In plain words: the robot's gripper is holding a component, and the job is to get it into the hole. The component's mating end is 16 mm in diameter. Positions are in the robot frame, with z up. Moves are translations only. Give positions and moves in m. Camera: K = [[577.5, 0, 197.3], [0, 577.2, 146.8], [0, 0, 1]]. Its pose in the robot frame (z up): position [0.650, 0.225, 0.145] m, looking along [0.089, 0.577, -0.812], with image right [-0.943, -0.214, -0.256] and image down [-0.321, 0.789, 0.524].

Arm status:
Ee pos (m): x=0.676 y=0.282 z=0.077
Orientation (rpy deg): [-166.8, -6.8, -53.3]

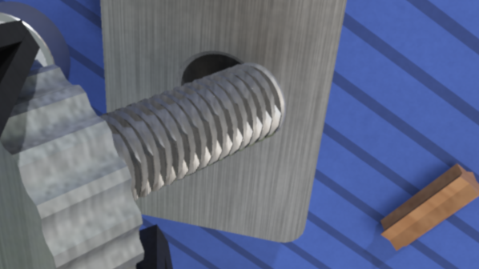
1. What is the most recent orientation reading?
[-166.8, -6.8, -53.3]
